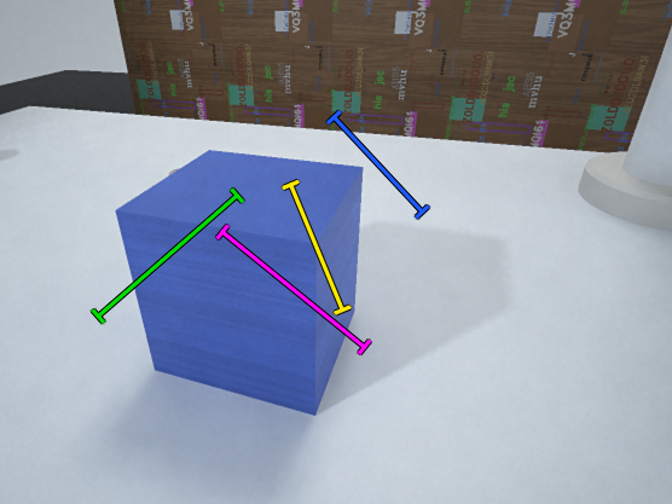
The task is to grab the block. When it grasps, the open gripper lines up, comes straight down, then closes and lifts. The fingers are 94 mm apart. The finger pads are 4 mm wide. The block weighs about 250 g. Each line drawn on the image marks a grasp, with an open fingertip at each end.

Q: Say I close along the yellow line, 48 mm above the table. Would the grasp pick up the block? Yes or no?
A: No
